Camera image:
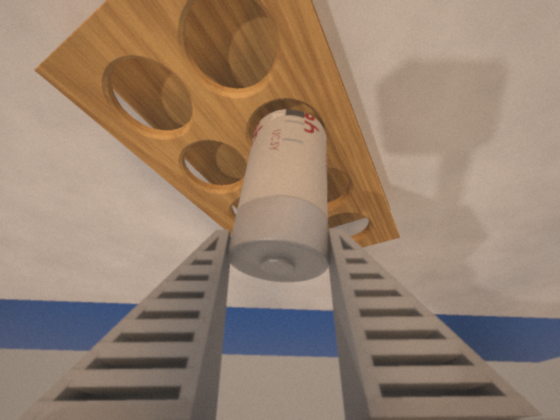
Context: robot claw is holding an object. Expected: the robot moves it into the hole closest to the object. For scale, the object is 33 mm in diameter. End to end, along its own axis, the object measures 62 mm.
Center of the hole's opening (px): (285, 136)
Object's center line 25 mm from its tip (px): (285, 181)
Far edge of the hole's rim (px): (285, 164)
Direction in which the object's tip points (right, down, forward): [0.09, -0.81, 0.58]
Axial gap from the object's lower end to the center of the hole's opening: 3.4 mm
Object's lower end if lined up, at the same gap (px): (285, 140)
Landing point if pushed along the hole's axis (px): (289, 136)
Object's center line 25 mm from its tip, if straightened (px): (290, 177)
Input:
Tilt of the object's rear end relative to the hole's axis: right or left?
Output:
Left
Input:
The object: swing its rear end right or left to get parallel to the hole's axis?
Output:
Right
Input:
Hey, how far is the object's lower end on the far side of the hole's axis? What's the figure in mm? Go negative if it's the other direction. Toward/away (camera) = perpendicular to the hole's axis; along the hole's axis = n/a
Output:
0.2
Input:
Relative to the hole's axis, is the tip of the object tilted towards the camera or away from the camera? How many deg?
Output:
5 deg towards
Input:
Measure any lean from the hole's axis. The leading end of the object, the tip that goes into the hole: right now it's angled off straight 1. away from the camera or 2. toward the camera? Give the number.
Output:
2
